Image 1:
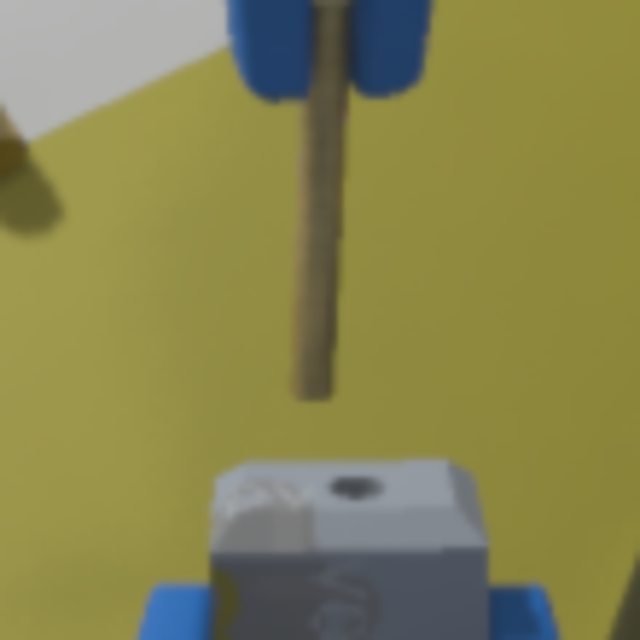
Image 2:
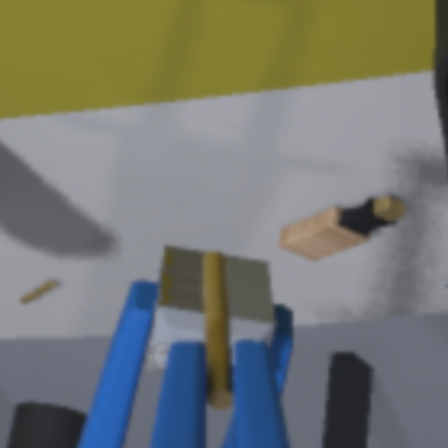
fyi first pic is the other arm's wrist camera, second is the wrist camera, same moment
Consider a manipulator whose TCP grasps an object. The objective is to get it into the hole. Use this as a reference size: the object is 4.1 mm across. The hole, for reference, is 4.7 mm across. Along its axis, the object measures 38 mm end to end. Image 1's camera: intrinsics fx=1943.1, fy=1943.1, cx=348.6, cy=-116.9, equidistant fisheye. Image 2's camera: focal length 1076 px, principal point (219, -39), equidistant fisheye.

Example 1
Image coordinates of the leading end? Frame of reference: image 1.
(311, 391)
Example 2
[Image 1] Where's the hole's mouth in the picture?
(356, 487)
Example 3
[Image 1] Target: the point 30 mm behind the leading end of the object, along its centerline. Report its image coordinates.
(325, 82)
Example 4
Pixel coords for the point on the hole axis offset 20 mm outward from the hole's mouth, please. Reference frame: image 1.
(355, 253)
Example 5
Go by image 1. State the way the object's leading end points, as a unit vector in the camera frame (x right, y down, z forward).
[-0.05, 0.97, 0.25]
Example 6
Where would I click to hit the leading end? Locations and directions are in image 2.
(214, 260)
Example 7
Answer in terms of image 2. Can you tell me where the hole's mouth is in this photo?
(213, 357)
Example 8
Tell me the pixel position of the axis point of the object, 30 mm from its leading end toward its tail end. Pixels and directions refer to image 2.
(219, 367)
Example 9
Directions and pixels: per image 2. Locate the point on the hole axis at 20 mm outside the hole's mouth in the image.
(213, 417)
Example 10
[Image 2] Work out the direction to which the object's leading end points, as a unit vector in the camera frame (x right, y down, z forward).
[-0.03, -0.31, 0.95]
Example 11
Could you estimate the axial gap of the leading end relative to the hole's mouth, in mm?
0 mm
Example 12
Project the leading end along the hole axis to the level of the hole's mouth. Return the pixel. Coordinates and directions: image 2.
(214, 259)
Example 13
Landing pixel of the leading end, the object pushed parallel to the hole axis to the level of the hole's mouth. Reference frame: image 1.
(311, 396)
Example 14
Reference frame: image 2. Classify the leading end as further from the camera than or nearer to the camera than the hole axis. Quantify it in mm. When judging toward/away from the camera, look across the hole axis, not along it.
Nearer, 21 mm
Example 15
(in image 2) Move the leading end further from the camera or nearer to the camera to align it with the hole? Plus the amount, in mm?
Further, 21 mm
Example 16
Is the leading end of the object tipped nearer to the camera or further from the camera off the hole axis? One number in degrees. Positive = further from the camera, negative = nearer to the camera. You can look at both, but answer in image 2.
-8
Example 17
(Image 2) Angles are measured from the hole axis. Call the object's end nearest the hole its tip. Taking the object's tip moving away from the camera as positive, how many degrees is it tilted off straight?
-8°
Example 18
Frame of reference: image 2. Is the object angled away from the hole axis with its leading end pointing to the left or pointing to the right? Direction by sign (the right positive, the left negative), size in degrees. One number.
-1
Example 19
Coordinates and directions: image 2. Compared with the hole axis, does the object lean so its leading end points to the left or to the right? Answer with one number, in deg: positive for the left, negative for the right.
+1
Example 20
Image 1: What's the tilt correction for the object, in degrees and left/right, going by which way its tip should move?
3° right
